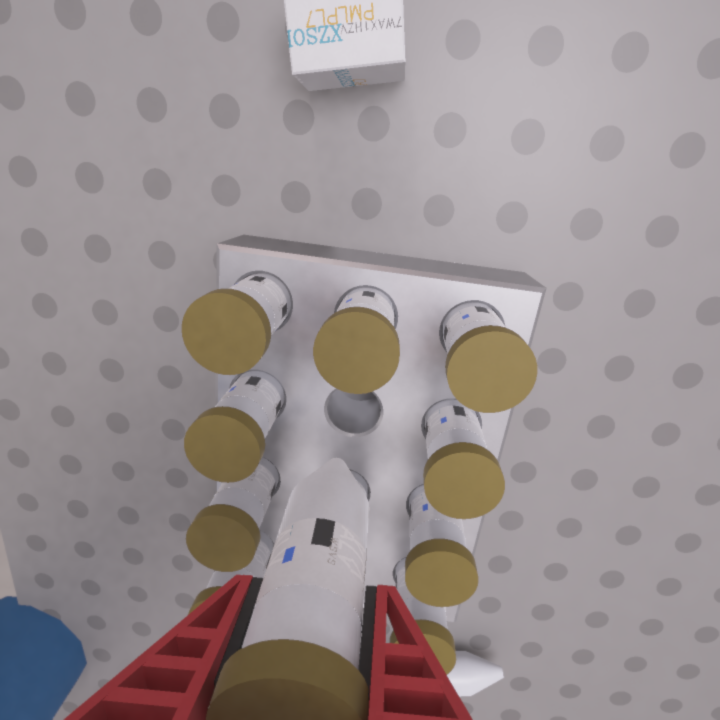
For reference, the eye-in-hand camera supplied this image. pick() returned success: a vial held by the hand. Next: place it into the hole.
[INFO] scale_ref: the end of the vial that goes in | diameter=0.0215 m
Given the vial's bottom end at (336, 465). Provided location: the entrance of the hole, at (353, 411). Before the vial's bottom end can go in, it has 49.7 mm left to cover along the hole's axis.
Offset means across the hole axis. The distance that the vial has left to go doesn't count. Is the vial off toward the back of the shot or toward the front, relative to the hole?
Toward the front

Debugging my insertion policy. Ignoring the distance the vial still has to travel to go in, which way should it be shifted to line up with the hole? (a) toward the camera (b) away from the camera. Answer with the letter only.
b

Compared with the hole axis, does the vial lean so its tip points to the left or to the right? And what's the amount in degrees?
Left, 1.2°

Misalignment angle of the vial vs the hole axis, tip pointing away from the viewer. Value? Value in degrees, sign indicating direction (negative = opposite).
-0.6
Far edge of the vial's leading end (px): (335, 472)
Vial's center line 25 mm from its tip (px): (326, 522)
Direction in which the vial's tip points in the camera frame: [0.07, -0.37, 0.93]
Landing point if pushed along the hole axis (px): (352, 395)
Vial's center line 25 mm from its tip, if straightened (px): (324, 521)
